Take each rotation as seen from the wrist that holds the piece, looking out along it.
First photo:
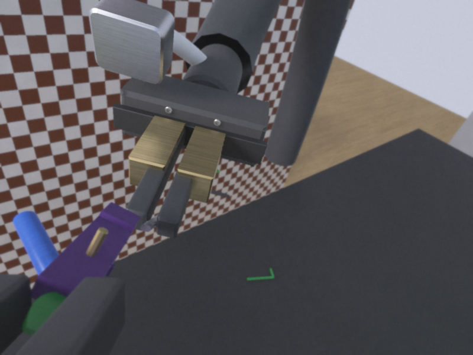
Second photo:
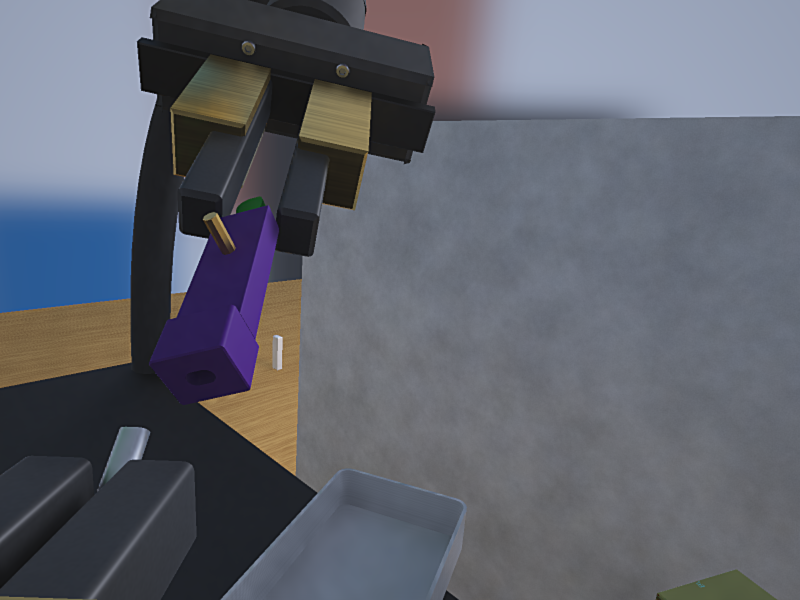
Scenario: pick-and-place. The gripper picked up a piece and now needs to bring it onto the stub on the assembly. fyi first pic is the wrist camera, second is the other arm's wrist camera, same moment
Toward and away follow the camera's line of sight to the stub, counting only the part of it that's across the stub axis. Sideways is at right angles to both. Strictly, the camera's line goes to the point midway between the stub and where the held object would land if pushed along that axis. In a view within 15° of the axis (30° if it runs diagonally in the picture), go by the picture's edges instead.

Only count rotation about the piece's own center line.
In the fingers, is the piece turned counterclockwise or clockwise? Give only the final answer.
clockwise

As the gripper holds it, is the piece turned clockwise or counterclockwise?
clockwise
